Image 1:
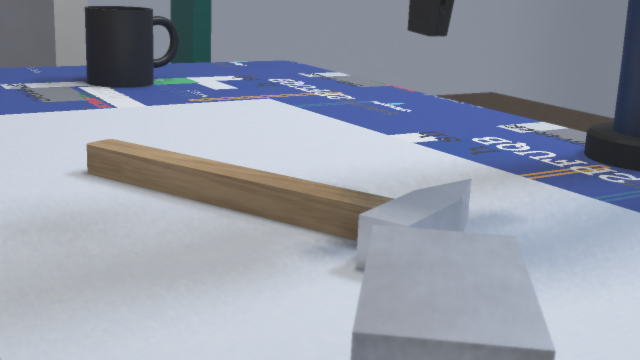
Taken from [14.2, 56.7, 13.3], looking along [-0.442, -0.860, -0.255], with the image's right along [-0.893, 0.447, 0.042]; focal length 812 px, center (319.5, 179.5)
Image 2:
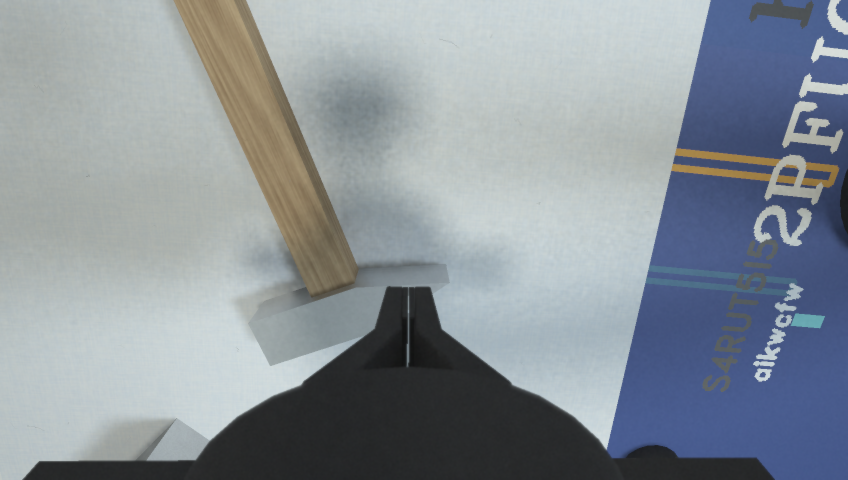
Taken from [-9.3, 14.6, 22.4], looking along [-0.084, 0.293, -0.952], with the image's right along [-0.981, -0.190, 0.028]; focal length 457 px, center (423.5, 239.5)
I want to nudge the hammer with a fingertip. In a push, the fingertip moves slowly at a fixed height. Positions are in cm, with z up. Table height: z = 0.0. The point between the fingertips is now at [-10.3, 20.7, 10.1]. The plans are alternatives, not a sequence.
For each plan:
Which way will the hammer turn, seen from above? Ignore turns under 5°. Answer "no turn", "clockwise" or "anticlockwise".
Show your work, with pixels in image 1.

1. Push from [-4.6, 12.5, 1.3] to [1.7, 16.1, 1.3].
Center of mass: [393, 220]
Path: [261, 166] to [179, 190]
Looking along the push, its line passes 11.2 cm right of the center of mass.
Pushing on the right turns it counterclockwise.
Answer: anticlockwise

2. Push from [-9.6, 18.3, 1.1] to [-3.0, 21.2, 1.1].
Center of mass: [393, 220]
Path: [381, 188] to [298, 213]
Looking along the push, its line passes 4.2 cm right of the center of mass.
Pushing on the right turns it counterclockwise.
Answer: anticlockwise

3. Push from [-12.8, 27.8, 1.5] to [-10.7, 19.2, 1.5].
Center of mass: [393, 220]
Path: [538, 224] to [407, 183]
Looking along the push, its line passes 5.0 cm right of the center of mass.
Pushing on the right turns it counterclockwise.
Answer: anticlockwise

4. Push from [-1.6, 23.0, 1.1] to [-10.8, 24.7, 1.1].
Center of mass: [393, 220]
Path: [288, 227] to [464, 218]
Looking along the push, its line passes 0.2 cm left of the center of mass.
The fingertip meets that side 40° from head-on, so it slides along it, and the force ends up left of the center of mass.
That turns it clockwise.
Answer: clockwise

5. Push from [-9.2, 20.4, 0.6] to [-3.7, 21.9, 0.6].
Center of mass: [393, 220]
Path: [394, 207] to [317, 226]
Looking along the push, its line passes 2.9 cm right of the center of mass.
Pushing on the right turns it counterclockwise.
Answer: anticlockwise
